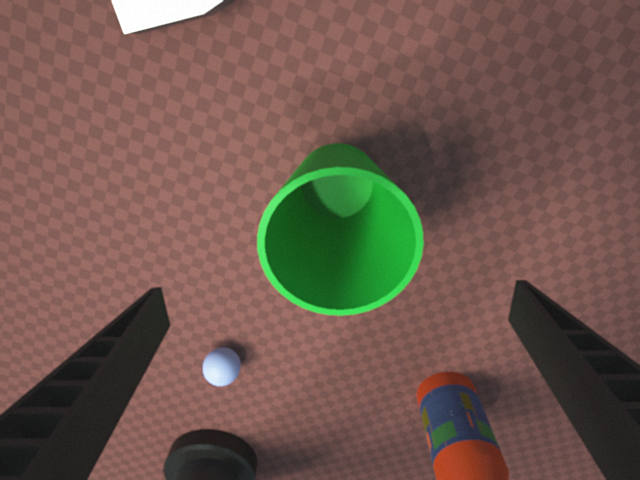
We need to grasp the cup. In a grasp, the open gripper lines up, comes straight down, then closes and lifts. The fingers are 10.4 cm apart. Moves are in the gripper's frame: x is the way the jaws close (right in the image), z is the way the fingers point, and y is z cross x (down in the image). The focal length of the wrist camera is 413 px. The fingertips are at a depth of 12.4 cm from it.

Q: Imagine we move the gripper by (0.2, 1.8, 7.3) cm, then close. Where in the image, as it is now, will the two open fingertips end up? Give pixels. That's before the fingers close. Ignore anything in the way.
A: (232, 248) and (449, 243)

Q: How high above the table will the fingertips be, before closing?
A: 10.0 cm

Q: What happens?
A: The fingers miss it, and close on air.

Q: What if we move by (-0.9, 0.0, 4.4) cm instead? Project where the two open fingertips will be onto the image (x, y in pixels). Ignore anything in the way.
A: (183, 242) and (444, 236)

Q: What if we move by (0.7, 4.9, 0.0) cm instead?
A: (212, 418) and (508, 416)

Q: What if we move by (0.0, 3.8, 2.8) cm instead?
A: (209, 345) and (468, 341)

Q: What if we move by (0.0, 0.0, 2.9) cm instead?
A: (194, 260) and (480, 254)

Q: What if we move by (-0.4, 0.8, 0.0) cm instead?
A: (157, 327) and (492, 322)

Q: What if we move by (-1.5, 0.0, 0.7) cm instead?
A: (126, 295) and (453, 289)

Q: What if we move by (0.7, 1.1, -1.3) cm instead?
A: (181, 364) and (550, 360)

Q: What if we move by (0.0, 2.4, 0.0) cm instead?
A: (180, 366) and (499, 362)
